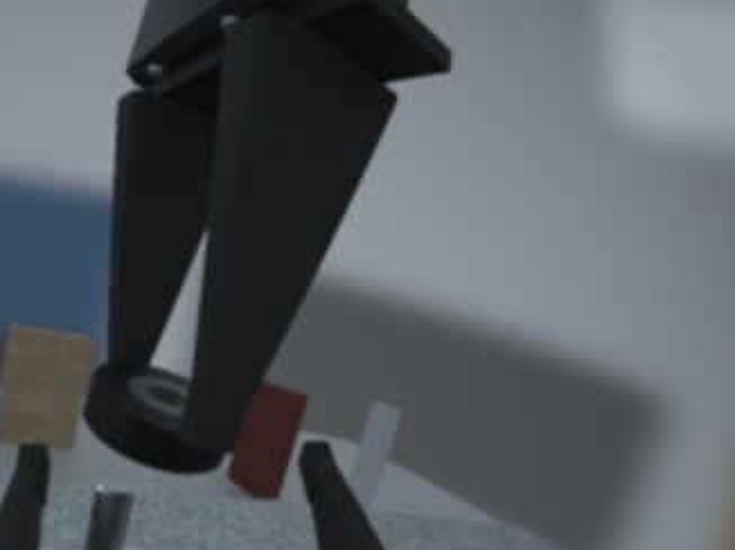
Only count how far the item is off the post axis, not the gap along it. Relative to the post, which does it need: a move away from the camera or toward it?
toward
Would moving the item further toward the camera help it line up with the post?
Yes
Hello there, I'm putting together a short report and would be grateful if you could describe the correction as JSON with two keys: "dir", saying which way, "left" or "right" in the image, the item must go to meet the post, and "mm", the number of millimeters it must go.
{"dir": "left", "mm": 5.8}
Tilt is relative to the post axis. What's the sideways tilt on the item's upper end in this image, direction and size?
Right, 8°
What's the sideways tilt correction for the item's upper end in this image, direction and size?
Left, 8°
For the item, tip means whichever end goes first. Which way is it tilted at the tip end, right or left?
left
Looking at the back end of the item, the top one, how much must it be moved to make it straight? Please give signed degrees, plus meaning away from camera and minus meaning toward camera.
+13°
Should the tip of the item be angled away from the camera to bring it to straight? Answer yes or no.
no
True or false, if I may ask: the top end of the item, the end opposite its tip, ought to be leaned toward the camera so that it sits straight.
False
